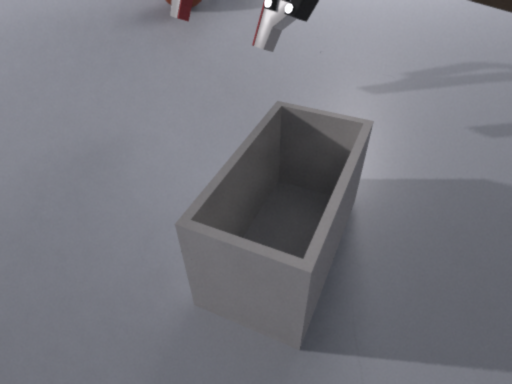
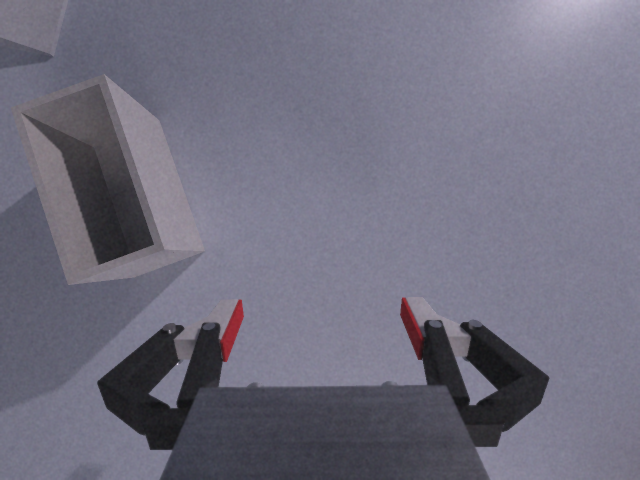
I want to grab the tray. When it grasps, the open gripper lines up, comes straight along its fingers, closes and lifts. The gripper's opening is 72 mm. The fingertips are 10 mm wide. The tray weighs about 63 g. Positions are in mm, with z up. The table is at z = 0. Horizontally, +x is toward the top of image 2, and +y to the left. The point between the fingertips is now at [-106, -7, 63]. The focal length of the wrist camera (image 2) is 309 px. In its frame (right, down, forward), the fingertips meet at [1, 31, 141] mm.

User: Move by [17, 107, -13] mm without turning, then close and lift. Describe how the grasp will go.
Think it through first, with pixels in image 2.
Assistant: Open fingertips: [36, 269] and [179, 267]
Their height above the table: 51 mm
Way in: clear.
The fingers overlap it by 5 mm from their tips.
They meet a corner or a slope.
That's too steep for friction to hold.
Answer: It slips out as the fingers close.

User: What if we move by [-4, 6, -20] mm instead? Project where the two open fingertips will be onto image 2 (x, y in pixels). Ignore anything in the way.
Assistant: [240, 309] and [378, 308]

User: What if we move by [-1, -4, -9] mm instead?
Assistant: [255, 306] and [403, 304]

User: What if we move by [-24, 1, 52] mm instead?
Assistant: [193, 422] and [446, 420]

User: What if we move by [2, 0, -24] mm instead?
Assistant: [254, 296] and [389, 294]

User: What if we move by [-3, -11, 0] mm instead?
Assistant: [267, 315] and [425, 313]

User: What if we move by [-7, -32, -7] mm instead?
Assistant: [312, 321] and [464, 320]
